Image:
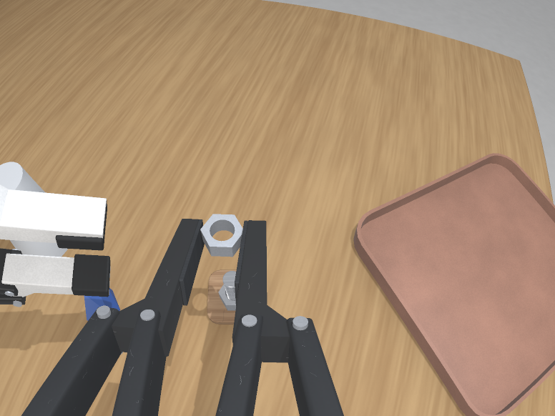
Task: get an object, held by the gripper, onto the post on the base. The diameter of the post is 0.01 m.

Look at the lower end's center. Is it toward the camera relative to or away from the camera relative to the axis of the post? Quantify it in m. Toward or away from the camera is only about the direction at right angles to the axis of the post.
toward, 0.0012 m
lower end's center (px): (223, 240)
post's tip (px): (231, 278)
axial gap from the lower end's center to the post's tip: 0.0414 m
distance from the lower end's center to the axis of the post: 0.0012 m
